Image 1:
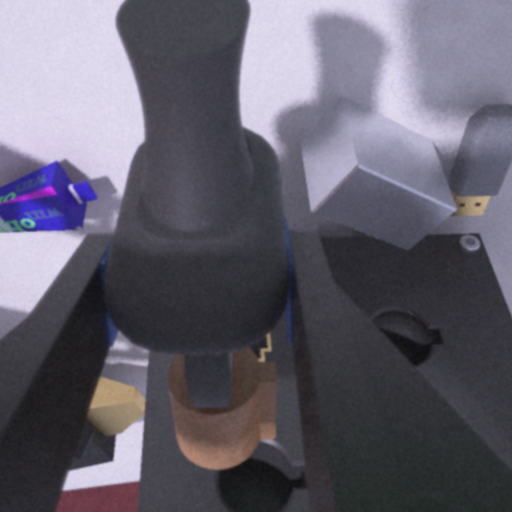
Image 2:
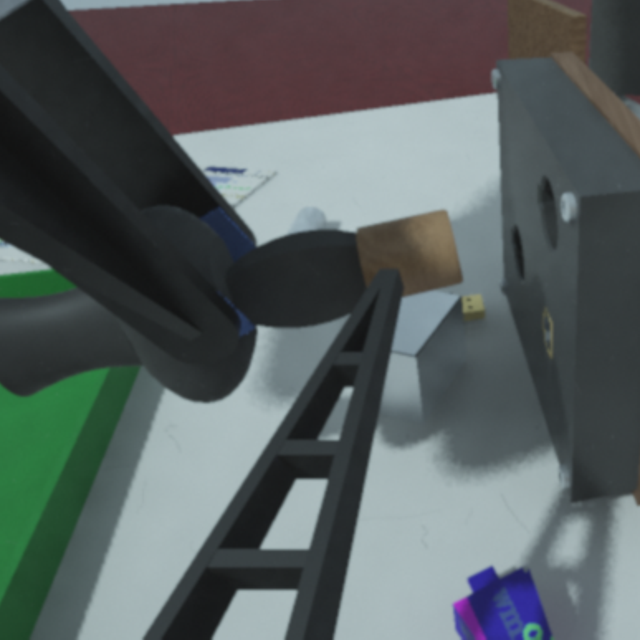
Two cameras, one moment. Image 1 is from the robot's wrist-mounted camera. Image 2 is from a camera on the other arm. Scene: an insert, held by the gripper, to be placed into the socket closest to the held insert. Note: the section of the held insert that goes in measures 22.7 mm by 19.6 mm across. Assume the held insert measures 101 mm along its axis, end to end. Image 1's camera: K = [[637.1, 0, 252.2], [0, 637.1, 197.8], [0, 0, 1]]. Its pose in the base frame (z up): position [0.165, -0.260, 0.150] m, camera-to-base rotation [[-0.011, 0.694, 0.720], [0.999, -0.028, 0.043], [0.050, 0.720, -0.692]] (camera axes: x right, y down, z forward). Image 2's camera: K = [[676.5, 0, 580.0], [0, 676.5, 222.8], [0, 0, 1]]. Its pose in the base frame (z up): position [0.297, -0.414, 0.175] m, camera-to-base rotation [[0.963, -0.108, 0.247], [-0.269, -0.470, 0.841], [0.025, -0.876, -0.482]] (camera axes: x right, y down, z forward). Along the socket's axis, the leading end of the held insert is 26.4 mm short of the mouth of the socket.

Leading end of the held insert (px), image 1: [219, 430]
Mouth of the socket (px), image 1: [256, 477]
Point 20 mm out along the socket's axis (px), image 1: [257, 445]
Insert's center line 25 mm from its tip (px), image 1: [213, 365]
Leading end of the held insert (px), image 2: [455, 245]
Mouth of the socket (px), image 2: [548, 214]
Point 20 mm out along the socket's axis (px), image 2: [475, 222]
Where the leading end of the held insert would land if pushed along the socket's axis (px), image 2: [556, 233]
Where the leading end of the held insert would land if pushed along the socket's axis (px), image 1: [221, 474]

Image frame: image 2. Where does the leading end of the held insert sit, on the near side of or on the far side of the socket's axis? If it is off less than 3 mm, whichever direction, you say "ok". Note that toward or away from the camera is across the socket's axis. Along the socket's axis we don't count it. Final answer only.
Near side

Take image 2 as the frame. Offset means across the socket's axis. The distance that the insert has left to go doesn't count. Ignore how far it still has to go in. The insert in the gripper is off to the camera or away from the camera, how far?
To the camera, 7.2 mm.

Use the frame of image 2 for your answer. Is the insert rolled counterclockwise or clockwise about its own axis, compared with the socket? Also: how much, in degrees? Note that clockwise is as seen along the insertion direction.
Clockwise, 2°

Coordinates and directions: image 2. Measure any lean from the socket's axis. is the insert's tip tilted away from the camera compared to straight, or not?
no

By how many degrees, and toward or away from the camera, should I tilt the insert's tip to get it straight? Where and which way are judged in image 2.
3 degrees, away from the camera.

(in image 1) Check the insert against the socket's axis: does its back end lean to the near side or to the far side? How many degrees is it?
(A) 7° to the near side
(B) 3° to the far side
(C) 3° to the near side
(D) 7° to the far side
D

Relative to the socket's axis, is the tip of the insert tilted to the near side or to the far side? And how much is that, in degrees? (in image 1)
Near side, 7°

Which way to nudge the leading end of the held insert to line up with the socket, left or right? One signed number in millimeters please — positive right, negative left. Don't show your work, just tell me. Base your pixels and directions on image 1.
+8.9
